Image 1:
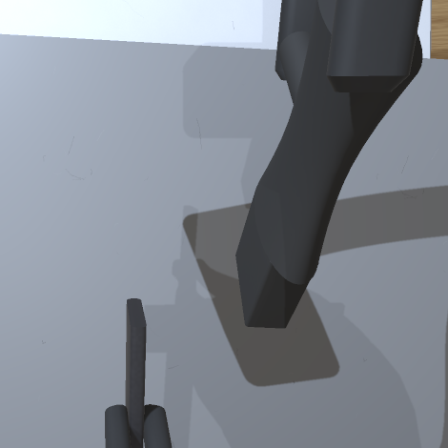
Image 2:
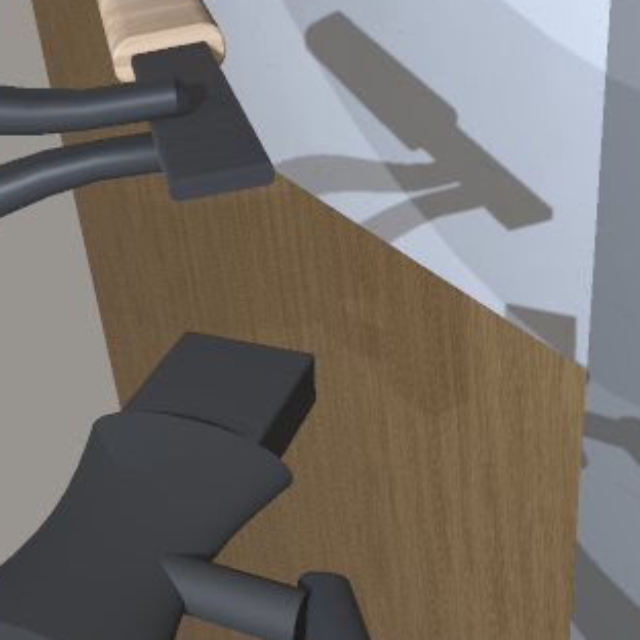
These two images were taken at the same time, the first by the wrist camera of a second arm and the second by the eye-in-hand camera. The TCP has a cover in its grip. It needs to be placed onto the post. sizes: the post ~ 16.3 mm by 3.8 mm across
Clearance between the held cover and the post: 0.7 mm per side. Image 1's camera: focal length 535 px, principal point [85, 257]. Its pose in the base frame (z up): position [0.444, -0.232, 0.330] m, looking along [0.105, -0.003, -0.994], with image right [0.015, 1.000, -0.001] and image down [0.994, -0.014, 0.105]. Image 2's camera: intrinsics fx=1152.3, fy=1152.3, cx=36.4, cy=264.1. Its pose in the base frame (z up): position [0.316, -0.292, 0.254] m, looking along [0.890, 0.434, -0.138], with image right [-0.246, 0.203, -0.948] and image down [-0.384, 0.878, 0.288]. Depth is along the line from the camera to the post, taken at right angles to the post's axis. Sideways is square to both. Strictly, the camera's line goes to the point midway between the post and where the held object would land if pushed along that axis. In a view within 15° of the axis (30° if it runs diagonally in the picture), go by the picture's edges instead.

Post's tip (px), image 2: [221, 182]
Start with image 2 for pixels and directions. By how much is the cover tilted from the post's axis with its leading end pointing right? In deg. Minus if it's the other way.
31
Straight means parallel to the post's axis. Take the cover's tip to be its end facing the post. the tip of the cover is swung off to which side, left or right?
right
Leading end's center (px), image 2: [249, 365]
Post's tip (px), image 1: [136, 312]
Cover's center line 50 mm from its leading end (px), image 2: [105, 569]
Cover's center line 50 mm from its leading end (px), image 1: [325, 120]
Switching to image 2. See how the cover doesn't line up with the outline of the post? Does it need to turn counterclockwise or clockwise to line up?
counterclockwise
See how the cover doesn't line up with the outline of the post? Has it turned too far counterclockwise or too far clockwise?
clockwise
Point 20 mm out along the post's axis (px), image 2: [244, 236]
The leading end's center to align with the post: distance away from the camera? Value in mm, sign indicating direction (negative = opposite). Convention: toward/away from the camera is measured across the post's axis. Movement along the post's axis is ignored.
-29.3
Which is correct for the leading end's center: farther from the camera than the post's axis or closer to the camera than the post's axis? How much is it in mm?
Farther, 29.3 mm
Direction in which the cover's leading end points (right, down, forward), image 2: [0.50, -0.46, 0.73]
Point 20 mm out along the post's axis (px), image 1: [137, 235]
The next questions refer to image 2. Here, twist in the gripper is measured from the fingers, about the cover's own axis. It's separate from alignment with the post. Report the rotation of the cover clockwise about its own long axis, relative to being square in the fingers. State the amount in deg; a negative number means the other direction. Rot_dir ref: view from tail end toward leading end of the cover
-8
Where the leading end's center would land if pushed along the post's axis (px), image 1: [257, 311]
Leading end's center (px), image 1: [259, 289]
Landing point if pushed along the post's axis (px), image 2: [243, 347]
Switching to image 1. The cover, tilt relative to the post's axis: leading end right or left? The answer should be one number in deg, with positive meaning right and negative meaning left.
-6
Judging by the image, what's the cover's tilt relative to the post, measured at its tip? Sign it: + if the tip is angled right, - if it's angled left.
-6°
